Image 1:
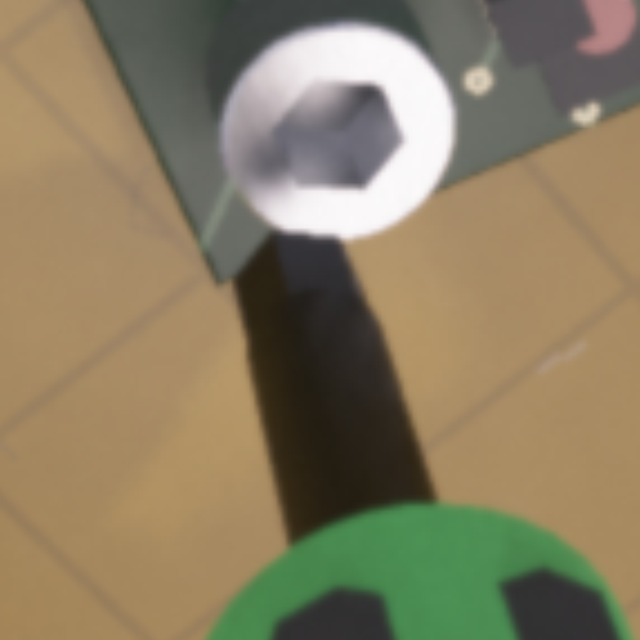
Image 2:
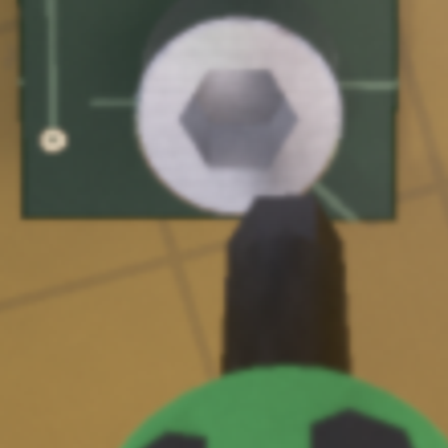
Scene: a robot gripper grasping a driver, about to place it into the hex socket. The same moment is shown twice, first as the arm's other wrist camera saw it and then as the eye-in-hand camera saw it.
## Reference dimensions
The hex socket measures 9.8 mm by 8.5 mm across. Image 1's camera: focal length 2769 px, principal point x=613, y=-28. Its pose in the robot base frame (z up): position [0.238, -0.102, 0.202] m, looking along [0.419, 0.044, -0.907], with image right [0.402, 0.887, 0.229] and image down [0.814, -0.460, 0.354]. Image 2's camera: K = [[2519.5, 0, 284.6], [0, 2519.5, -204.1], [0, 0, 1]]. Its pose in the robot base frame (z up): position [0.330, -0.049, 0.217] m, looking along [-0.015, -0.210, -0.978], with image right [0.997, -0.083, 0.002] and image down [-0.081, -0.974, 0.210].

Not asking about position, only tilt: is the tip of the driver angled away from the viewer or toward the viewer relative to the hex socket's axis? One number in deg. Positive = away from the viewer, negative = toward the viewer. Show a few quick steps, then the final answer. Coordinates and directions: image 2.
If it were straight, the driver would be seen about 22° from end-on
It's seen about 22° from end-on
Its tail end leans 22 - 22 = 0°
So: 0
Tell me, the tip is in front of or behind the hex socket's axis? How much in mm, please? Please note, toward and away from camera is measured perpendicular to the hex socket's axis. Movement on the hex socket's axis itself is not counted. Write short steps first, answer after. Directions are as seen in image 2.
Image 2: tip at x=285, y=239, hex socket at x=238, y=119
Image 1: tip at x=296, y=279, hex socket at x=340, y=135
Let g be the gap along the axis, d the offset away from image 2's camera, and s the offset to the right in image 2
s ≈ 3.9 mm
In image 2 it looks 9.0 mm out along the axis: 0.33 g + 0.94 d - 0.03 s = 9.0
In image 1 it looks 8.1 mm out along the axis: 0.43 g + 0.05 d + 0.9 s = 8.1
Solving: g = 10.0 mm, d = 6.2 mm
So: 6.2 mm behind
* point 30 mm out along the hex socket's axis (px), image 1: x=409, y=338
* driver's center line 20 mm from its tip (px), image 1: x=337, y=429
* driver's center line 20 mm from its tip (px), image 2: x=285, y=350
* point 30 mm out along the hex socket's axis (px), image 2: x=231, y=266
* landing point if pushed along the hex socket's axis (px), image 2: x=285, y=191
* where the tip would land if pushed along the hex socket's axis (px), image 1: x=279, y=214
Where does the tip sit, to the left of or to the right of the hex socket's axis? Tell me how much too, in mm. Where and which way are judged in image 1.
5.7 mm left
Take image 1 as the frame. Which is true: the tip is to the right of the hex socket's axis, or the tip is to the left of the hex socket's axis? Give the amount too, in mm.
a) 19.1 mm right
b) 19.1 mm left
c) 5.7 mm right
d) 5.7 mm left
d
